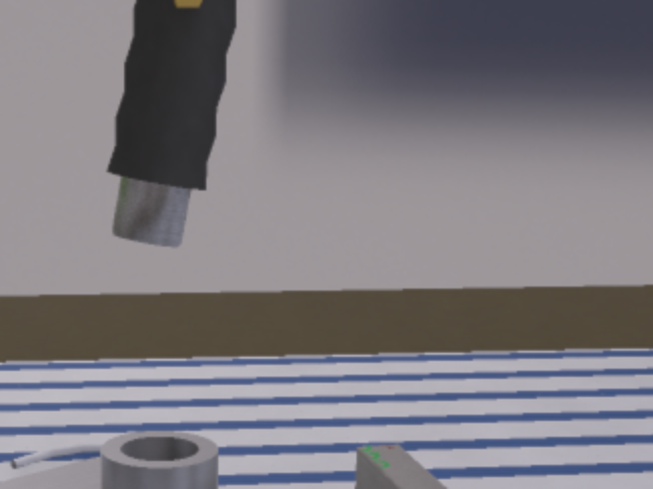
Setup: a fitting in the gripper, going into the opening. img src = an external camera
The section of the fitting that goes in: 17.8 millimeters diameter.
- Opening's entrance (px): [159, 448]
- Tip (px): [146, 240]
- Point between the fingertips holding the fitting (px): [178, 5]
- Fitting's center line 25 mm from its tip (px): [163, 139]
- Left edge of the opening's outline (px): [120, 448]
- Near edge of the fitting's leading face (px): [146, 243]
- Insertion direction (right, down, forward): [-0.01, 0.95, 0.31]
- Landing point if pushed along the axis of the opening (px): [146, 438]
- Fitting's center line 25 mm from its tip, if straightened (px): [145, 138]

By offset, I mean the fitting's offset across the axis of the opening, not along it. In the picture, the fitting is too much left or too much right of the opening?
Too much left

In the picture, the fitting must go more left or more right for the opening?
More right

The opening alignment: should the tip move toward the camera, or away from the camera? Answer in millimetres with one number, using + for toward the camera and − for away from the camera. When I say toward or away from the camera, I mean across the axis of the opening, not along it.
8

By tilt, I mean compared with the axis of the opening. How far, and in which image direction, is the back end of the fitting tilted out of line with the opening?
10° to the right

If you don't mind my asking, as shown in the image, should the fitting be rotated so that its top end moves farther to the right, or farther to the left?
Its top end should move 10° farther to the left.

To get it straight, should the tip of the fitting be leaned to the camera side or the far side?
Lean it 5° to the far side.

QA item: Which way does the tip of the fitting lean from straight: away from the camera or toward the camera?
The tip leans 5° toward the camera.
